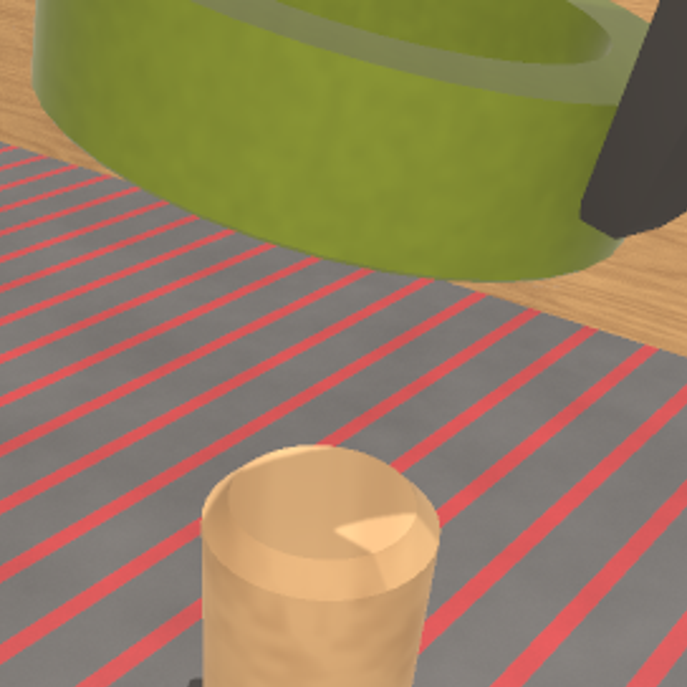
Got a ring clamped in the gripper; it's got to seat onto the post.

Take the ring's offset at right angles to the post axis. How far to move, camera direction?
1.6 mm toward the camera.
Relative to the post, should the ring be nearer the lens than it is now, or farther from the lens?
Nearer
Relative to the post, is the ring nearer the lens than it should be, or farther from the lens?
Farther
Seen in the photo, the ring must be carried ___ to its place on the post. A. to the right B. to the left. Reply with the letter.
A
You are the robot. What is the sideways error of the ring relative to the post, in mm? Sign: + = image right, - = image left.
-1.0 mm
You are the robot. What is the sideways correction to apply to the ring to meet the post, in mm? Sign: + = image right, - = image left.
+1.0 mm
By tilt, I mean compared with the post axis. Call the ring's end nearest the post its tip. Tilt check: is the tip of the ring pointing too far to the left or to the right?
left
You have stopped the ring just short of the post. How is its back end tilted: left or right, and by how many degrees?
Right, 11°
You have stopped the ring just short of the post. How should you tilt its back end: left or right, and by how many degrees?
Left, 11°
